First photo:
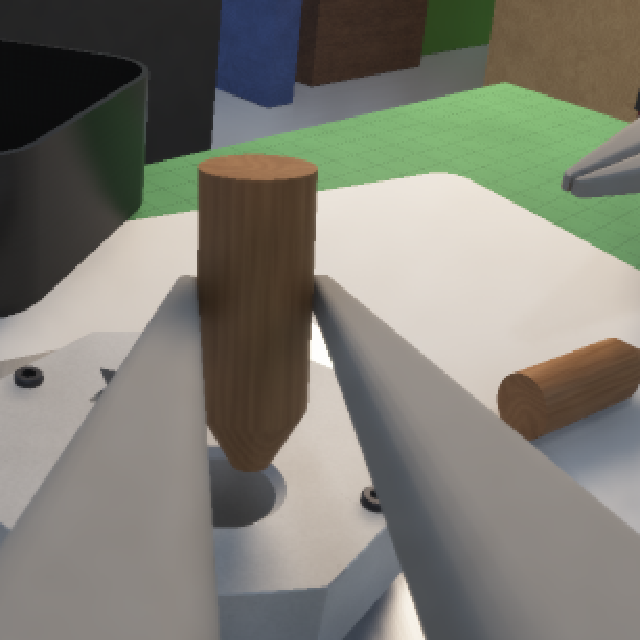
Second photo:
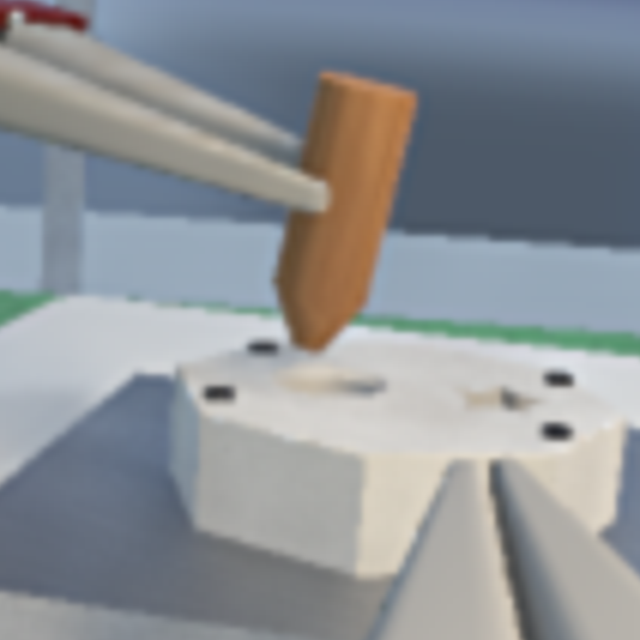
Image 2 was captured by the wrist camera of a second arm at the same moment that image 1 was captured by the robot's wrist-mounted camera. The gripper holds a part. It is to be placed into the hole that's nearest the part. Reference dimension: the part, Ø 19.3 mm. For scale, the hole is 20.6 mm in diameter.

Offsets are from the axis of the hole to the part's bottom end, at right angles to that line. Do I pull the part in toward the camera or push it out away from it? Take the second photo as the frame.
Push it out away from the camera, 2 mm.
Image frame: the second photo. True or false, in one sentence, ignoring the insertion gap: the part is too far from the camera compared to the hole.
False, it is not too far from the camera.
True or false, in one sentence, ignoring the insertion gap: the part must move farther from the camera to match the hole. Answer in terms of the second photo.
True, it must move farther from the camera.
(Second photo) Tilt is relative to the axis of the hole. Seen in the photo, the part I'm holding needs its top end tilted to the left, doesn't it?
Yes
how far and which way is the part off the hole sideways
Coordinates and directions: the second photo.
5 mm left
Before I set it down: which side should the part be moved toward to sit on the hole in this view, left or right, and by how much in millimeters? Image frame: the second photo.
Right, 5 millimeters
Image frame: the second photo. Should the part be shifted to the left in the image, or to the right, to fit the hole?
It should be shifted to the right.
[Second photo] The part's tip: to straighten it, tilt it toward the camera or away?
Toward, by 3°.
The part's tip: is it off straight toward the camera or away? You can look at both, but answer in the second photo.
Away, by 3°.
